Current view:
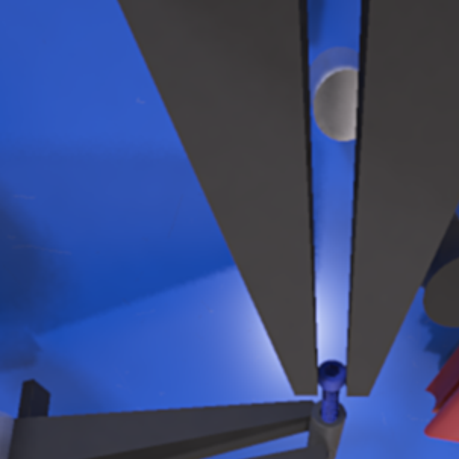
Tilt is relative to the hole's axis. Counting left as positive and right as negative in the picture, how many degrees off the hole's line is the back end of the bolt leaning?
4°
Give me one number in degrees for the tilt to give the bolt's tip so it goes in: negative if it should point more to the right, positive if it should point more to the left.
+4°
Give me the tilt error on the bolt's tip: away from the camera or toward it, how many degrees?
Away from the camera, 3°
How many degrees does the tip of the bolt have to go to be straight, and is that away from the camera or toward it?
3°, toward the camera
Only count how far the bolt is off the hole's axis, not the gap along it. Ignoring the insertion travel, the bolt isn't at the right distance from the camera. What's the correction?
Move it farther from the camera.
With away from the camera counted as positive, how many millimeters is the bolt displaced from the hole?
-2 mm
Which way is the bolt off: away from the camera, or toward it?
toward
